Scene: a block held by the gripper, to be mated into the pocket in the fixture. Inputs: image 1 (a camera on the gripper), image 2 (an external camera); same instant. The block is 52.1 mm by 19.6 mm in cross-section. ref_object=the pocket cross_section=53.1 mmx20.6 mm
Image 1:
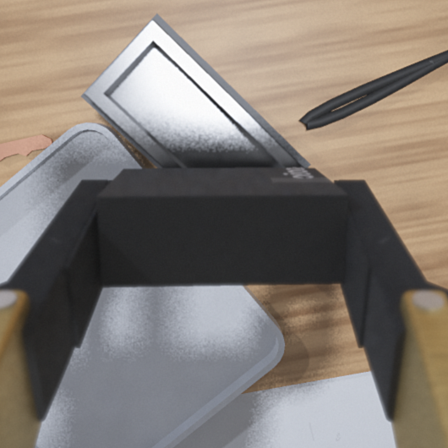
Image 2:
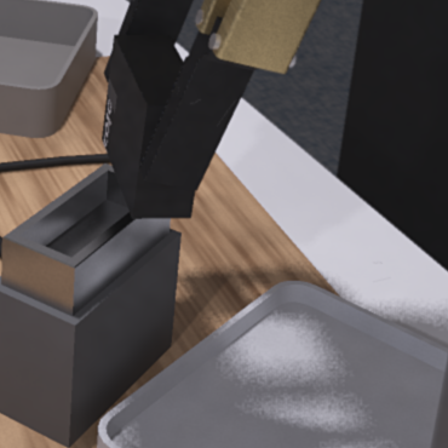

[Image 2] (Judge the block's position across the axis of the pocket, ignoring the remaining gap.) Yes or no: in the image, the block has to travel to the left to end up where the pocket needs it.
Yes
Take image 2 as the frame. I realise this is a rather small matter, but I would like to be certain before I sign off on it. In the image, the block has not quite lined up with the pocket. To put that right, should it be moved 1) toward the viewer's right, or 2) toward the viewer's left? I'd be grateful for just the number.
2
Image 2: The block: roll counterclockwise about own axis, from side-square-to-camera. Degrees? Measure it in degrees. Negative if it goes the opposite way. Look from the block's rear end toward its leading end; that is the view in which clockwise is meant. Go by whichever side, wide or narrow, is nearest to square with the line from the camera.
16.4
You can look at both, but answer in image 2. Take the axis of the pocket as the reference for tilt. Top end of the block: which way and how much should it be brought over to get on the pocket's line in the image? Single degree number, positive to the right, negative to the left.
-3.0°
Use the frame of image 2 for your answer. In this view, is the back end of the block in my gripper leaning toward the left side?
No
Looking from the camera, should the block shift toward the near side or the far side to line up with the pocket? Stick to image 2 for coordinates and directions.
Near side
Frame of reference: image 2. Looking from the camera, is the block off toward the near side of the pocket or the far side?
Far side
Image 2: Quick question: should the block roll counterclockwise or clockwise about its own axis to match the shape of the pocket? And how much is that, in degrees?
Clockwise, 44.0°
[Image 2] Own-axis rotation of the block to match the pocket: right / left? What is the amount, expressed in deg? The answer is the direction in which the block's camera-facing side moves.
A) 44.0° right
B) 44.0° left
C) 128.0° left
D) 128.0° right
B
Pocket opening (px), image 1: (197, 132)
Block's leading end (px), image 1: (219, 203)
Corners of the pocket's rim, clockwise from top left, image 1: (153, 39), (288, 170), (239, 221), (103, 93)
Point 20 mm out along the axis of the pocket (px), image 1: (196, 135)
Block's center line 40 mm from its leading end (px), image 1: (224, 240)
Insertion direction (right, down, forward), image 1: [-0.06, -0.15, 0.99]
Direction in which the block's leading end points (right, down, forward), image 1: [-0.05, -0.20, 0.98]
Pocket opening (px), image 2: (90, 211)
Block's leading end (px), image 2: (144, 177)
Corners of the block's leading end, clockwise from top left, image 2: (101, 139), (154, 139), (191, 218), (132, 219)
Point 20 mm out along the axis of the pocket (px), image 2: (93, 159)
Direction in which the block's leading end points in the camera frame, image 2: [-0.09, 0.90, 0.42]
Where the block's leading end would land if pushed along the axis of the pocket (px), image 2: (142, 198)
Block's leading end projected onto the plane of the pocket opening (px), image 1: (219, 198)
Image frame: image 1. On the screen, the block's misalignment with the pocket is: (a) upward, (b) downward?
(b) downward
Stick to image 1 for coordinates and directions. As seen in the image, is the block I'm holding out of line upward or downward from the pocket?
downward
